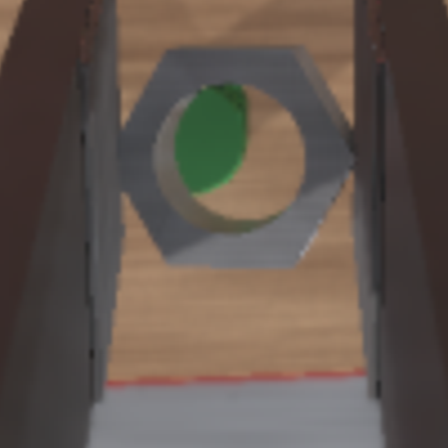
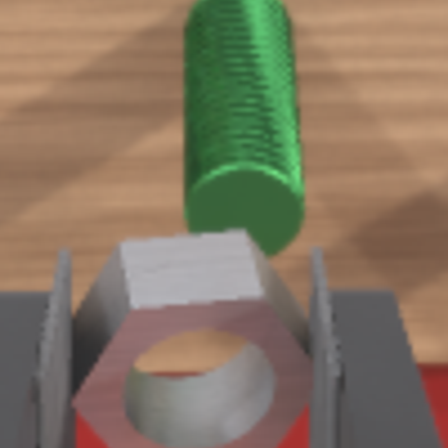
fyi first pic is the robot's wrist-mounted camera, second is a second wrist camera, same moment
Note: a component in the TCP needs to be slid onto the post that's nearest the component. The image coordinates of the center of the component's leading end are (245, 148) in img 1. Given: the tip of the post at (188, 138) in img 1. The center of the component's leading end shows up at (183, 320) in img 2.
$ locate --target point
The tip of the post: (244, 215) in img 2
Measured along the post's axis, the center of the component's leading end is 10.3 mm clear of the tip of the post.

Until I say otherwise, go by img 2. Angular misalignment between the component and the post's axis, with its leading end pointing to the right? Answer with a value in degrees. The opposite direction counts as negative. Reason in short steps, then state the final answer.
Leading end at (183, 320)
10 mm back along its center line: (206, 427)
If it were straight, that would be at (182, 428)
The difference has a component of 24.0 px to the right
At about 17.75 px/mm, that's 24.0 / 17.75 = 1.4 mm
Its rear end leans asin(1.4 / 10) = 8° that way, so its leading end points to the left
Answer: -8

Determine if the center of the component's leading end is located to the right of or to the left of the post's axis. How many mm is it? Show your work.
Leading end at (183, 320), post at (244, 215)
Gap along the axis ≈ 10.3 mm
Pushed straight on, it lands at (184, 220)
Its miss has a component of 60.3 px to the left
Scale that way ≈ 15.71 px/mm
Offset = 60.3 / 15.71 = 3.8 mm
Answer: Left, 3.8 mm

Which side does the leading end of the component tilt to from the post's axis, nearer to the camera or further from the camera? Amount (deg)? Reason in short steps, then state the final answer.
If it were straight, the component would be seen about 38° from end-on
It's seen about 38° from end-on
Its rear end leans 38 - 38 = 0°
Answer: 0 degrees
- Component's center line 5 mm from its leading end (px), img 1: (233, 156)
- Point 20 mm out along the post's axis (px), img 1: (177, 170)
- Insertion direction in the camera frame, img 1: [0.03, -0.06, 1.00]
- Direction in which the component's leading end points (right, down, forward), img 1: [0.17, -0.06, 0.98]
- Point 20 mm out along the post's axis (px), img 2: (250, 419)
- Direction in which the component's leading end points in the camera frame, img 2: [-0.11, -0.62, 0.77]
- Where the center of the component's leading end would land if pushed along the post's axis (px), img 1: (246, 133)
